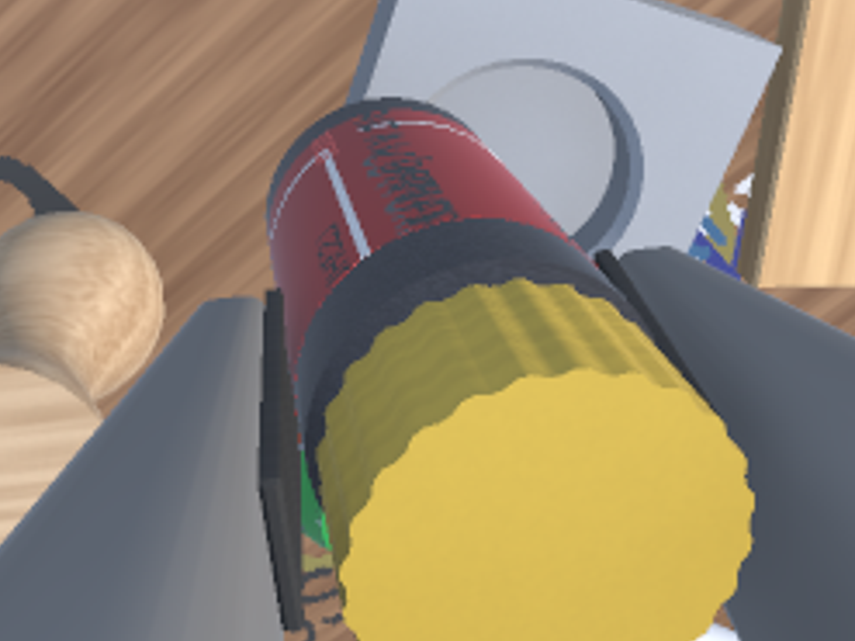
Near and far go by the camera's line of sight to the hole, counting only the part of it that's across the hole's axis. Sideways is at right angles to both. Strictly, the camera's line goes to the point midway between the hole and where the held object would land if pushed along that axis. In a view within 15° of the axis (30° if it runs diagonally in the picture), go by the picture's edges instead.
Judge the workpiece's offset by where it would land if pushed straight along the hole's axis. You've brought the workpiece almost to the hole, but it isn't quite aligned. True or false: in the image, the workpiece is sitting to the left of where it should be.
True
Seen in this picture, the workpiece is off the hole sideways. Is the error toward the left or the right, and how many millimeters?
Toward the left, 17.3 mm
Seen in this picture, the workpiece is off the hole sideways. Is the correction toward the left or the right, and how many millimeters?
Toward the right, 17.3 mm
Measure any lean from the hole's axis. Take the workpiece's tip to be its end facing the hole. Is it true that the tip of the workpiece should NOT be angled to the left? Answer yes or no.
yes
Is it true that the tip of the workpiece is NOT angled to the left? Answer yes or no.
no
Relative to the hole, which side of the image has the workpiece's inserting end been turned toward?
Left
